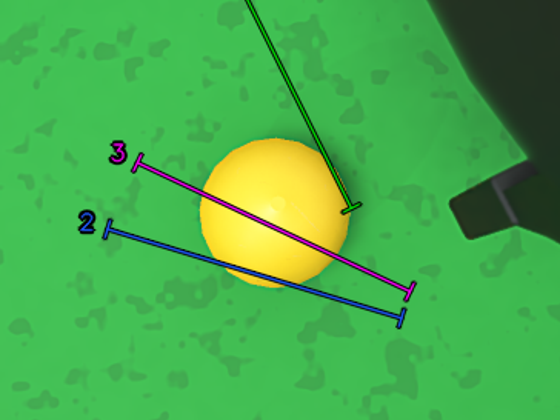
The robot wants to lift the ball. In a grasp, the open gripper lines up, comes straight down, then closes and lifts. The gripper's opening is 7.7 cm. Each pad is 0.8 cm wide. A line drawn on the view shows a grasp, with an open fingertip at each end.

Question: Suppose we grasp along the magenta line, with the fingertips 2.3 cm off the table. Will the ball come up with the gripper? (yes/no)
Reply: yes
